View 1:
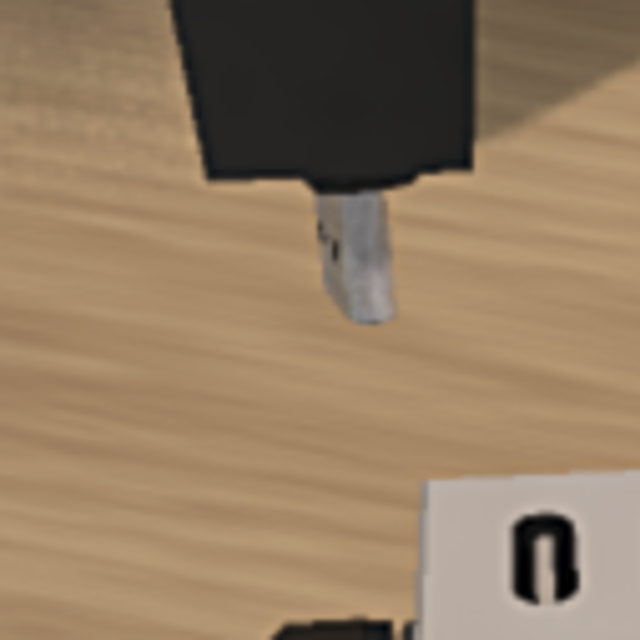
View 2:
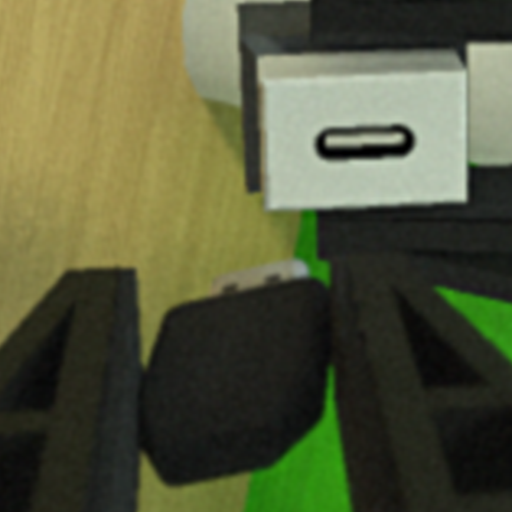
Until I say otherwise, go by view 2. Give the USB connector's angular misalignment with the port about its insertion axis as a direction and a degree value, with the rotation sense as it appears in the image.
anticlockwise 14 deg

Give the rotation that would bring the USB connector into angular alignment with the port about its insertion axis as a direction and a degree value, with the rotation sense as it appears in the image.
clockwise 14 deg

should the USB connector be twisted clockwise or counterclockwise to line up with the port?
clockwise

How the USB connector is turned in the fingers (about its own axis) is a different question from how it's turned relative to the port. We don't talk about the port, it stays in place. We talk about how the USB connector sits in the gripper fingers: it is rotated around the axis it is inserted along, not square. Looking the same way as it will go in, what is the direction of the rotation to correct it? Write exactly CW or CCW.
CW

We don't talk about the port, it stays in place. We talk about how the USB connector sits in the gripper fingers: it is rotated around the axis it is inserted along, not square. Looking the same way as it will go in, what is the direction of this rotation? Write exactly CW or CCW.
CCW

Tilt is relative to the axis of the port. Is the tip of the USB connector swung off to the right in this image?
Yes.

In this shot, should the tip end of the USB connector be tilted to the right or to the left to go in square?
It should be tilted to the left.

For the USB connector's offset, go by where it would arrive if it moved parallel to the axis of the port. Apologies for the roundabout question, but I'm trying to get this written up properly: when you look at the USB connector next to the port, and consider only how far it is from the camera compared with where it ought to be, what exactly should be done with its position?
Move it closer to the camera

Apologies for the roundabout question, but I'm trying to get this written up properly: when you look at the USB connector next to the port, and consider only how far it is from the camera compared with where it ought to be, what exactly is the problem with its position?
It's too far from the camera

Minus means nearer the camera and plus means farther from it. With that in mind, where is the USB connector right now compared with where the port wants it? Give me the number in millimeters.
+7.0 mm

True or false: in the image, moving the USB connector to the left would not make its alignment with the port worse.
False

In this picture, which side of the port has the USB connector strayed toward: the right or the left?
It has strayed toward the left.
